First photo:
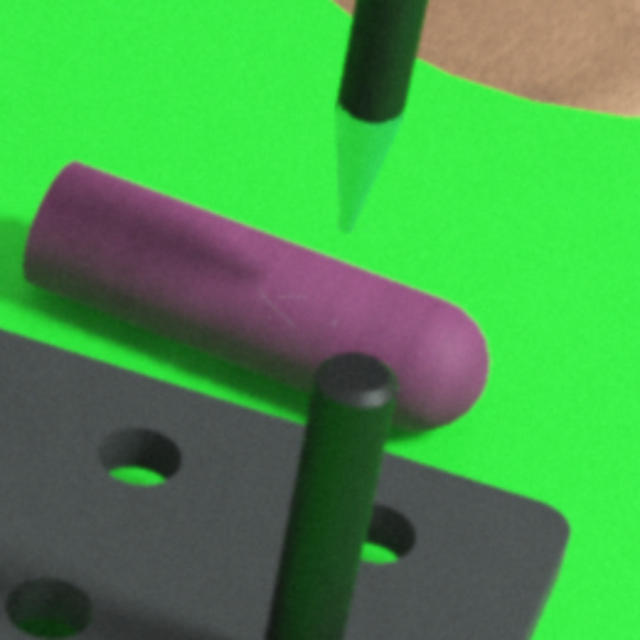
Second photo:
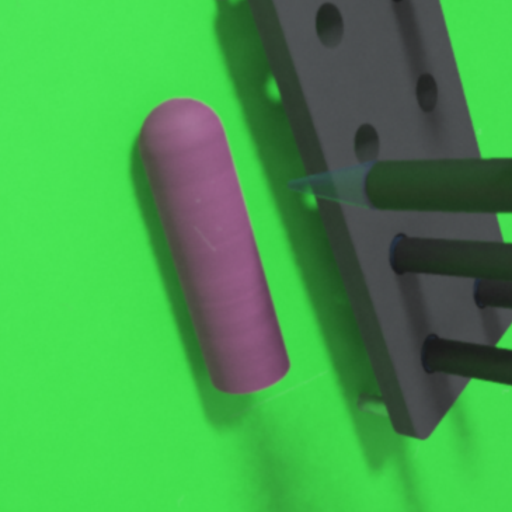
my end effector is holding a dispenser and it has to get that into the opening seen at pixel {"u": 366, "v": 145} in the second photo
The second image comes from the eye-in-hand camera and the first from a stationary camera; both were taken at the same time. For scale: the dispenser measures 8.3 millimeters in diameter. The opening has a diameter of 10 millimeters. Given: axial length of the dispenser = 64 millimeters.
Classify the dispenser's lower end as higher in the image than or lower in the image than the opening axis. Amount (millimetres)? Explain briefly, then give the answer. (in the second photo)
Tip at [290, 185], opening at [366, 145]
Gap along the axis ≈ 10.3 mm
Pushed straight in, it lands at [248, 185]
Its miss has a component of 36.7 px down in the image
Scale that way ≈ 4.73 px/mm
Offset = 36.7 / 4.73 = 7.8 mm
Answer: lower, 7.8 mm
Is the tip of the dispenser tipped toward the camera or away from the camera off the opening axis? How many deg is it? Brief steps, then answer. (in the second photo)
If it were straight, the dispenser would be seen about 51° from end-on
It's seen about 51° from end-on
Its back end leans 51 - 51 = 0°
Answer: 0 degrees
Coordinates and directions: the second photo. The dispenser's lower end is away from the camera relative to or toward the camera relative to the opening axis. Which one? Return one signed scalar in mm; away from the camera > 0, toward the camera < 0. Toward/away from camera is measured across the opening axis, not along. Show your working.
The second photo: tip at [290, 185], opening at [366, 145]
The first photo: tip at [345, 229], opening at [139, 455]
Let g be the gap along the axis, d the offset away from the second photo's camera, and s the offset downward in the second photo
s ≈ 7.8 mm
In the second photo it looks -13.7 mm out along the axis: 0.83 g + 0.55 d - 0.01 s = -13.7
In the first photo it looks 31.1 mm out along the axis: 0.75 g - 0.5 d + 0.44 s = 31.1
Solving: g = 10.2 mm, d = -40.1 mm
Answer: -40.1
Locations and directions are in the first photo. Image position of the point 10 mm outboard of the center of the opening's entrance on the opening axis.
[149, 391]
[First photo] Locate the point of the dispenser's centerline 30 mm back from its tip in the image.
[386, 24]
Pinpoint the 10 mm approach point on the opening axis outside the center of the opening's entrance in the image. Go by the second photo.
[407, 143]
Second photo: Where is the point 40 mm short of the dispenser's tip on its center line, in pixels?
[508, 185]
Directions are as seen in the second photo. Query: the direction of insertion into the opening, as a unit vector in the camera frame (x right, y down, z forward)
[-0.61, 0.00, 0.79]
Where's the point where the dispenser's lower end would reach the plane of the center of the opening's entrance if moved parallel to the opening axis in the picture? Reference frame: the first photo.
[332, 294]
